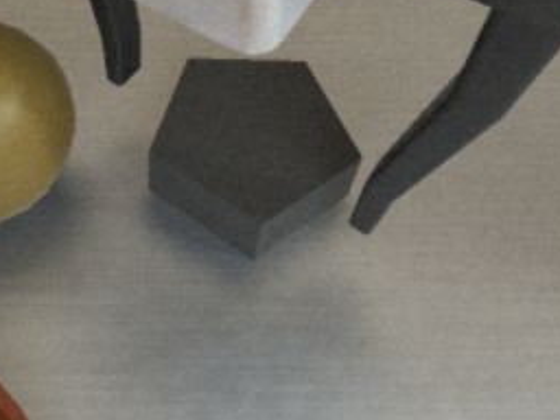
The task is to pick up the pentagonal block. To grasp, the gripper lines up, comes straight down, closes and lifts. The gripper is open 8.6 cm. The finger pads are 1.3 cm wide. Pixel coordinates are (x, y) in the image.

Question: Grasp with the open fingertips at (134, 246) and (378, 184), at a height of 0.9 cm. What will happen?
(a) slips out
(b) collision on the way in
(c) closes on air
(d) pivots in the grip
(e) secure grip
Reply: e
